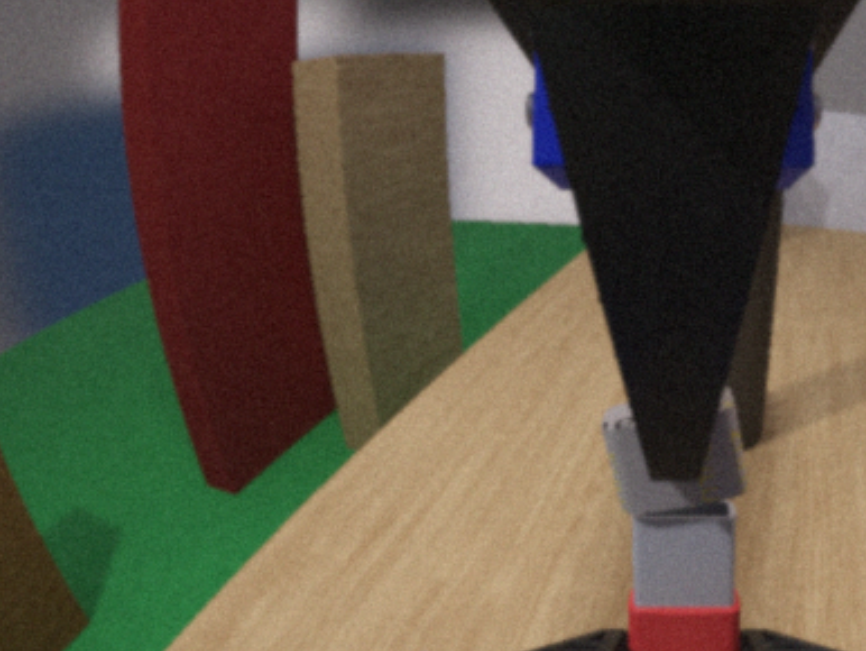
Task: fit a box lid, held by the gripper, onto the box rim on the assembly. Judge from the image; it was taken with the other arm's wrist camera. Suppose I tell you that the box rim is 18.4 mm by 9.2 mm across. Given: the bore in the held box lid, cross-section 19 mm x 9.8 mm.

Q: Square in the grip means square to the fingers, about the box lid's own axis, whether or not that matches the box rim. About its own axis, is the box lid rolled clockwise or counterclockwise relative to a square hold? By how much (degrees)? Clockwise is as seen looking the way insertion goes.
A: clockwise, 0.9°
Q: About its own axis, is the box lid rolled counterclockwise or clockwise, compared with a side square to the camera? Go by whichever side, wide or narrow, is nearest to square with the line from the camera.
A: clockwise
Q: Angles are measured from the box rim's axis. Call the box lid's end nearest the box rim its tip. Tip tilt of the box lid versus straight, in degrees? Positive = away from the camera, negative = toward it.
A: +9.2°
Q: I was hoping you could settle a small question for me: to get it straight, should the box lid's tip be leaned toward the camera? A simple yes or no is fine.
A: Yes
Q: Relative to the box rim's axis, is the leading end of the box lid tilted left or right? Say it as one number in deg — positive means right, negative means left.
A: 10.7
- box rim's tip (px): (684, 509)
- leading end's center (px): (684, 491)
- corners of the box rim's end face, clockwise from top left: (635, 500), (733, 500), (737, 517), (631, 517)
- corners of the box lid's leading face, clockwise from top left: (625, 485), (742, 464), (750, 496), (620, 519)
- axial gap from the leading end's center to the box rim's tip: 3.9 mm
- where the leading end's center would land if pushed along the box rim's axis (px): (684, 511)
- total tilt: 14.1°
